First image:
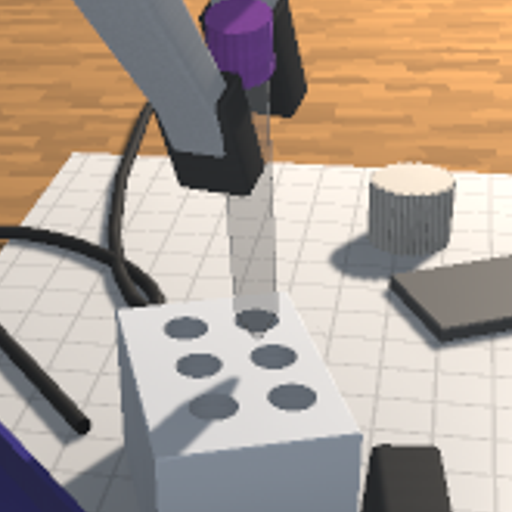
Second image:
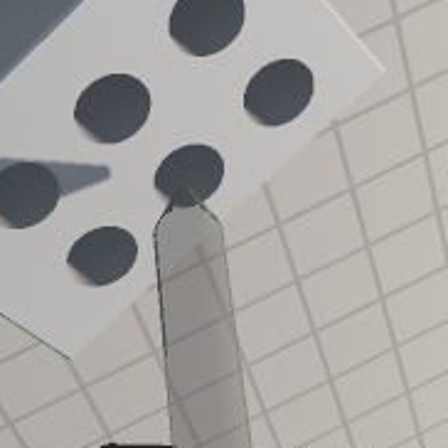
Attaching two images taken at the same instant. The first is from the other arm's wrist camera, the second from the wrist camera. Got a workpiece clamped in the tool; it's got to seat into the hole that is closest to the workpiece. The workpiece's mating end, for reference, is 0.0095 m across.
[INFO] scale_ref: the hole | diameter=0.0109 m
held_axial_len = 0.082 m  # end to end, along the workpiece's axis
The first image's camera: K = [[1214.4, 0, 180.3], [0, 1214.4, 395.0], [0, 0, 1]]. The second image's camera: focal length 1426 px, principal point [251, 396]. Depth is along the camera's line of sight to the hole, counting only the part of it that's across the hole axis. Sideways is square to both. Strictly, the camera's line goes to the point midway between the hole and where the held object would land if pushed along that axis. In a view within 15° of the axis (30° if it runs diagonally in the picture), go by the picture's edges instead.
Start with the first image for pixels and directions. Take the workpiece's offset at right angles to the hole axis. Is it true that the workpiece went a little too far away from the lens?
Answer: No
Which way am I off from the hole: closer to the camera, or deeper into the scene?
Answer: Closer to the camera.
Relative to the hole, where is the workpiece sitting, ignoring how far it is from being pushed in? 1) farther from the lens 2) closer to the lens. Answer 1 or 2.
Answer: 2
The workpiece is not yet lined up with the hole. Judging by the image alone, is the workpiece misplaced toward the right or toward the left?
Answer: Toward the left
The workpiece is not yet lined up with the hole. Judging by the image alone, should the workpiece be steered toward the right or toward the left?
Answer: Toward the right
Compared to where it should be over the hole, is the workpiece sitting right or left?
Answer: left
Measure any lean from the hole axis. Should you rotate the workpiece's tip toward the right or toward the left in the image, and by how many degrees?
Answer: Toward the left, 2°
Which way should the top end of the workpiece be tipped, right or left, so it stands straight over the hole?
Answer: It should be tipped right.
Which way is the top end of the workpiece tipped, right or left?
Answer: It's tipped left.
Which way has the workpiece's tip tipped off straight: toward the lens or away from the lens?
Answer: Away from the lens, by 17°.
